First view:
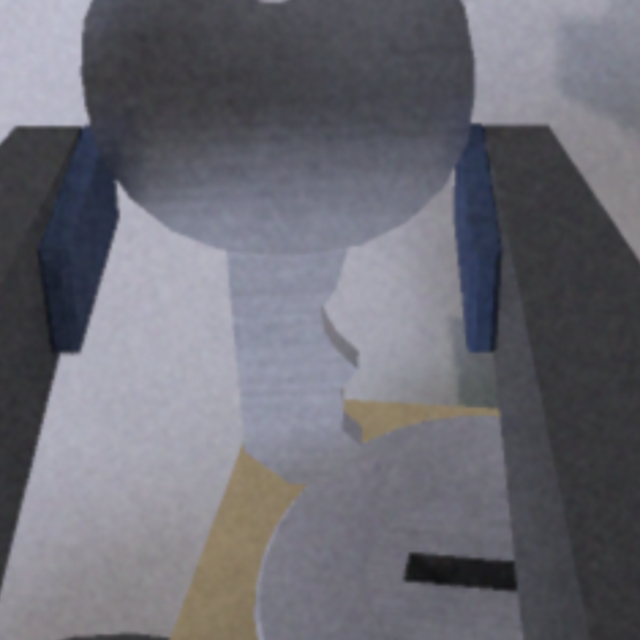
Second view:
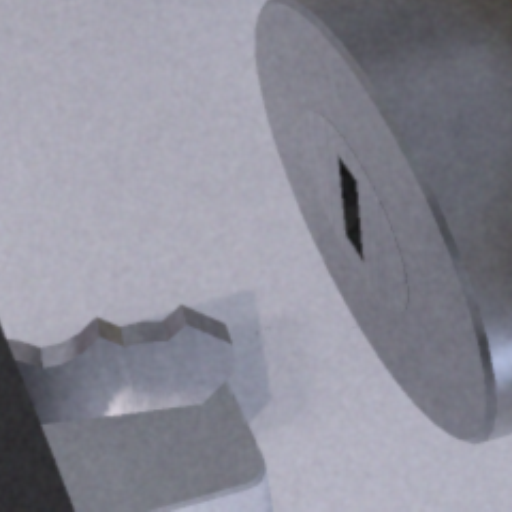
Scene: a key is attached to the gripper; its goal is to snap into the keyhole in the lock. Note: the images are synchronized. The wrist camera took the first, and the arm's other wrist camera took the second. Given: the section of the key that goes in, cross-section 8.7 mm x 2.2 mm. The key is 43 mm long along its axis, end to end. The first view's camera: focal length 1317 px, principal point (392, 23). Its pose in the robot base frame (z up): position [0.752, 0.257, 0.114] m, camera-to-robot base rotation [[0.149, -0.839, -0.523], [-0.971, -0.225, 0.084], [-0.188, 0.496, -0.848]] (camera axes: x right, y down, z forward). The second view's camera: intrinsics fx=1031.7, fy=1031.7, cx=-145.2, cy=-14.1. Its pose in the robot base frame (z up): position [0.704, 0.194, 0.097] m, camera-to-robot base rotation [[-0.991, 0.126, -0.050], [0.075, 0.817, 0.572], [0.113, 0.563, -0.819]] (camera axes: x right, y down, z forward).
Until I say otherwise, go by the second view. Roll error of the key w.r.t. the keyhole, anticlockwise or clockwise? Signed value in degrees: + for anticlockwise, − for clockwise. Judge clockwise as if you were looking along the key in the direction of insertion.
12

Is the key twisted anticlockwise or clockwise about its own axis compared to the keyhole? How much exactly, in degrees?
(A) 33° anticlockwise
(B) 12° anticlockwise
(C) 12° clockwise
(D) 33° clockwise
B

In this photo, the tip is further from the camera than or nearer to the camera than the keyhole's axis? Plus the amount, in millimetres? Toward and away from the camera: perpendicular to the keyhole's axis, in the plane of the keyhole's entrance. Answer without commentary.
8 mm further

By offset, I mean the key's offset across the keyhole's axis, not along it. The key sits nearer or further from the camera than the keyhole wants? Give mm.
Further, 8 mm.

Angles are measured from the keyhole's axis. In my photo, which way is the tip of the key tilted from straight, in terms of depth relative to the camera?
Toward the camera

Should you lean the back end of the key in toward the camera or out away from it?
toward

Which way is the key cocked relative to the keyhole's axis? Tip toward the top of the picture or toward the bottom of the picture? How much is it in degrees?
9° down

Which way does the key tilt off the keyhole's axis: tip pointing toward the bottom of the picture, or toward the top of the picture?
Down
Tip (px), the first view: (309, 473)
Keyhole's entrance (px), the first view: (465, 572)
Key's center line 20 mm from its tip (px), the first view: (291, 228)
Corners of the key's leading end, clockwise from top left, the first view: (292, 464), (328, 462), (327, 483), (290, 484)
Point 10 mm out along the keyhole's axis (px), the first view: (454, 477)
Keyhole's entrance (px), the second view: (351, 209)
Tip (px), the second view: (231, 346)
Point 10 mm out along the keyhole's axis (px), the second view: (214, 252)
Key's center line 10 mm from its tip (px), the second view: (100, 365)
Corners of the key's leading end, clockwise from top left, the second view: (225, 323), (232, 344), (237, 369), (230, 348)
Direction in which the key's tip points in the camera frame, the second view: [0.96, -0.21, -0.20]
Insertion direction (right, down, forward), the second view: [0.94, -0.33, -0.10]
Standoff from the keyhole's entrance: 10 mm
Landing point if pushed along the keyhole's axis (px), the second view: (366, 305)
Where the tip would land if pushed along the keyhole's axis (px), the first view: (328, 571)
